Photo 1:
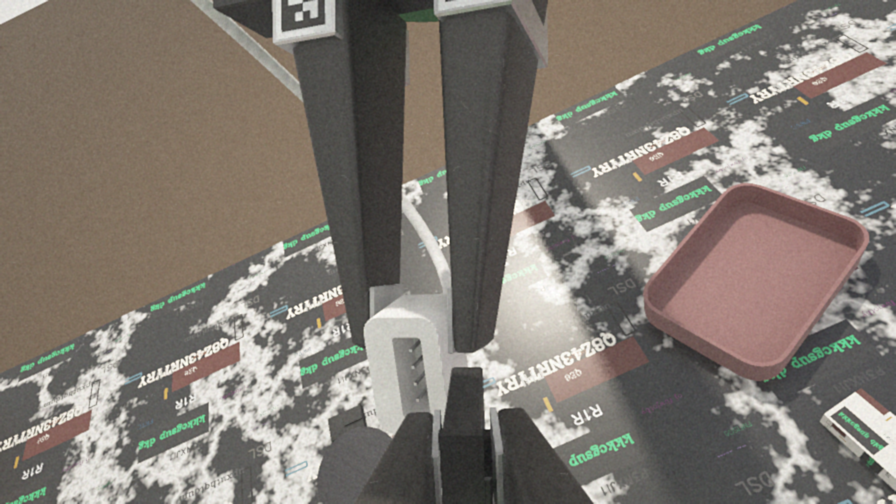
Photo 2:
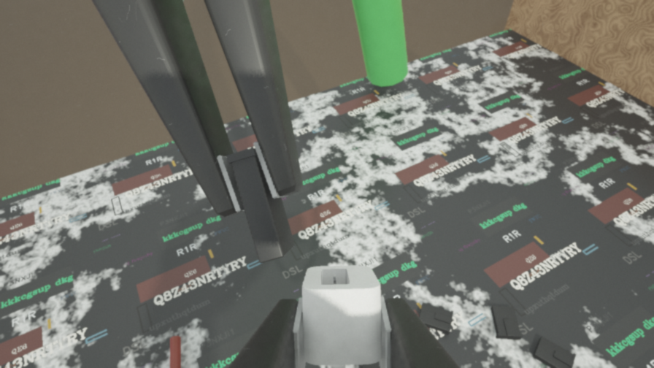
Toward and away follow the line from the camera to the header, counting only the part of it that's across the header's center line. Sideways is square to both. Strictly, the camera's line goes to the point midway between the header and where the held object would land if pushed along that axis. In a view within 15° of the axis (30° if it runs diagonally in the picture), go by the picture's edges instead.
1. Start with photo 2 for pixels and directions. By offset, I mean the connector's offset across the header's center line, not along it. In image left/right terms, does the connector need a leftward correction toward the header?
No

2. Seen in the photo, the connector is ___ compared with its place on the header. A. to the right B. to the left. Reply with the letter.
B

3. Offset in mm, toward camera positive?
-4.8 mm

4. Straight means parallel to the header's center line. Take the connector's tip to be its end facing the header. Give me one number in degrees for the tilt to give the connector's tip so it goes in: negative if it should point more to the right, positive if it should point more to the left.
+15°

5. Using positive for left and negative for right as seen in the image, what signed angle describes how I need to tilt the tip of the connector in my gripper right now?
15°
